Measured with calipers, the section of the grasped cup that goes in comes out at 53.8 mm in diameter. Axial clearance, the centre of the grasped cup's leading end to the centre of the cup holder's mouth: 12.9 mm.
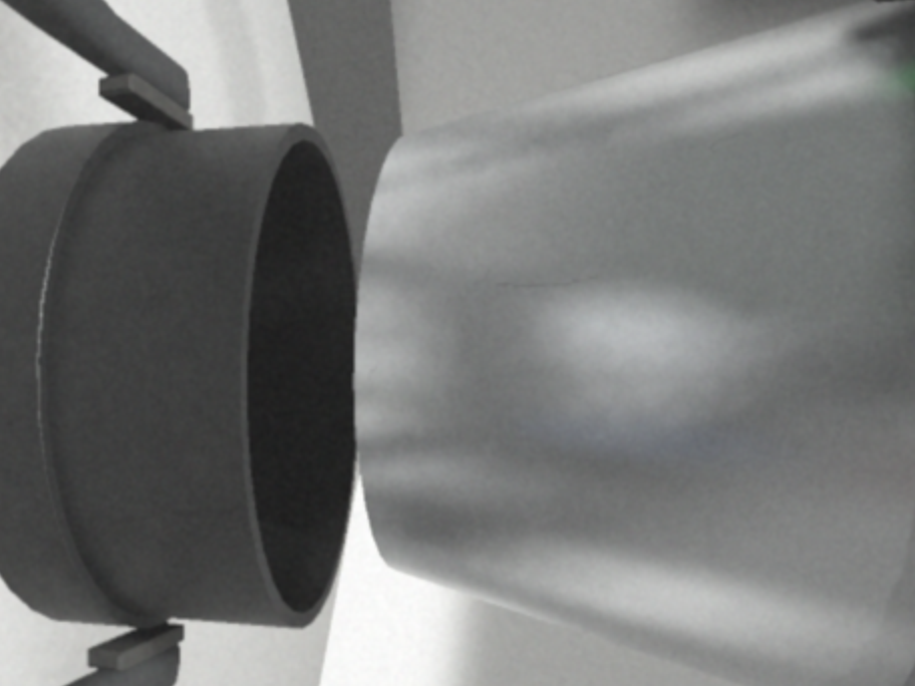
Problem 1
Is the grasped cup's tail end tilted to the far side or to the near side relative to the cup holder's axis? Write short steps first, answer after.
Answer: If it were straight, the grasped cup would be seen about 83° from end-on
It's seen about 78° from end-on
Its tail end leans 83 - 78 = 5° to the near side, so its leading end points to the far side
Final answer: Near side
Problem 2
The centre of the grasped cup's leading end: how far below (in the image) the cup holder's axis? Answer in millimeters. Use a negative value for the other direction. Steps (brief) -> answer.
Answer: Leading end at [414, 356], cup holder at [317, 378]
Gap along the axis ≈ 12.9 mm
Pushed straight in, it lands at [315, 356]
Its miss has a component of 22.7 px toward the top of the picture
Scale that way ≈ 7.64 px/mm
Offset = 22.7 / 7.64 = 3.0 mm
Final answer: -3.0
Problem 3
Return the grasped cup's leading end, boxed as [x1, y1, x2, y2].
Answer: [354, 134, 451, 571]
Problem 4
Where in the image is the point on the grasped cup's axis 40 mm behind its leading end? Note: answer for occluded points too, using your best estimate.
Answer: [769, 364]
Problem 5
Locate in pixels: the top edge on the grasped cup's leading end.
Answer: [421, 141]
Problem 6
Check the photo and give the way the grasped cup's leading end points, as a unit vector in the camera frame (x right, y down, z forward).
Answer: [-0.94, -0.04, 0.33]
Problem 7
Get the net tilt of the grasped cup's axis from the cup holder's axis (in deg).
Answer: 6°
